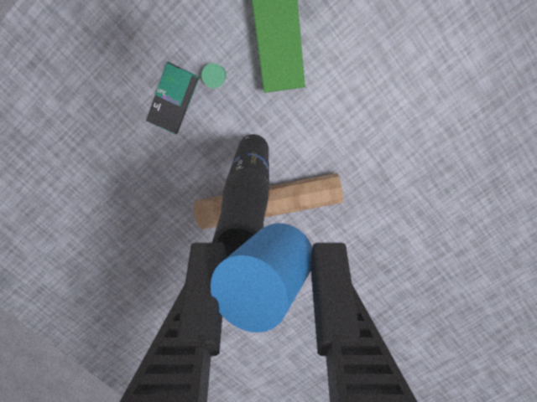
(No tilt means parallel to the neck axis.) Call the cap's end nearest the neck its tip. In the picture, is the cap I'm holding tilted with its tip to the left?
No

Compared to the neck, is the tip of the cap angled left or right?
Right.

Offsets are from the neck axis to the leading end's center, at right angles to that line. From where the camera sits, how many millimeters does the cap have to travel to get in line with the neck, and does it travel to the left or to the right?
15 mm, to the left

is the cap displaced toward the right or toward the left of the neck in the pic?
toward the right

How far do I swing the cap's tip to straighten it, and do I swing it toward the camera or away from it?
6.4°, toward the camera

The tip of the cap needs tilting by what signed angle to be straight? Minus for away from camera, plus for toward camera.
+6.4°

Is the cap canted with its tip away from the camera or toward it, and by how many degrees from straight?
Tip away from the camera, 6.4°
